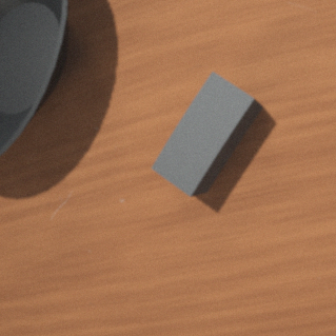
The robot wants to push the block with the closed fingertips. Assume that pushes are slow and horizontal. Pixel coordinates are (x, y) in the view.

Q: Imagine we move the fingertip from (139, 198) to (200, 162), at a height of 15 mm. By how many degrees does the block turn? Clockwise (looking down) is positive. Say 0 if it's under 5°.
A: -11
